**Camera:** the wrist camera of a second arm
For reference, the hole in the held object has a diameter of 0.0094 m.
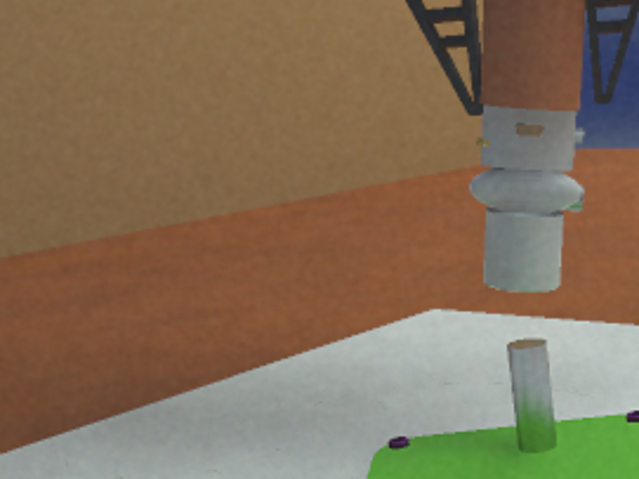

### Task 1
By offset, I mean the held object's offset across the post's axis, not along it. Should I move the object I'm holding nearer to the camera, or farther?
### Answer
I should move it nearer.

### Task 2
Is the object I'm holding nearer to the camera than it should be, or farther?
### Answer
It's farther than it should be.

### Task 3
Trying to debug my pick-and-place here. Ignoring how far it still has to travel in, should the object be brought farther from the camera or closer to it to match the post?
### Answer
Closer

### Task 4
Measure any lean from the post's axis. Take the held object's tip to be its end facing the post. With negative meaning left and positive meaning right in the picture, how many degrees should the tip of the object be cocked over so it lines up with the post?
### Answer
9°

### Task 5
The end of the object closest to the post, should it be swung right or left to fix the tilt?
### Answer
It should be swung right.
